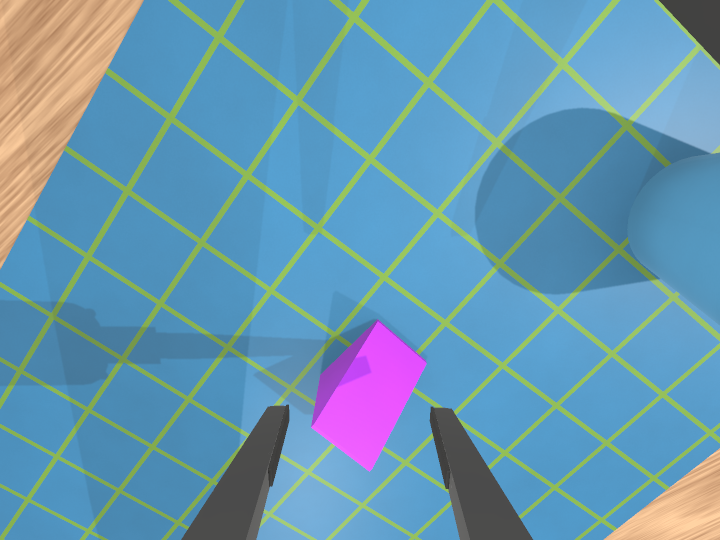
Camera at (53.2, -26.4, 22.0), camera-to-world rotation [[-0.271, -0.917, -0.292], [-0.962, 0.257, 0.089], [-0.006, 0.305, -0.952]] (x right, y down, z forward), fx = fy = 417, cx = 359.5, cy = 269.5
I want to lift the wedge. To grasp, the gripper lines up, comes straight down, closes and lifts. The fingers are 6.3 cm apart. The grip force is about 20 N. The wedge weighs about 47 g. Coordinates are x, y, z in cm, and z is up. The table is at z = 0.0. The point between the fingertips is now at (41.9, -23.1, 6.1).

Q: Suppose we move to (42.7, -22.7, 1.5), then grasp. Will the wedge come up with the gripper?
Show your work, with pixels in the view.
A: Open fingertips: (292, 348) and (407, 350)
Their height above the table: 1.5 cm
Way in: clear.
The fingers overlap it by 0.7 cm from their tips.
They meet a corner or a slope.
That's too steep for friction to hold.
Answer: No

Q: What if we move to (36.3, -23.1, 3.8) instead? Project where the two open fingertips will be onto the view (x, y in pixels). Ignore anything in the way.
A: (330, 470) and (446, 471)

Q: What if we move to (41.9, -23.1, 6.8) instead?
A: (286, 422) and (432, 424)

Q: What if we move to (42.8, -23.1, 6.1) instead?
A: (282, 395) and (425, 396)

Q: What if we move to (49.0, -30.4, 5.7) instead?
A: (410, 215) and (570, 217)
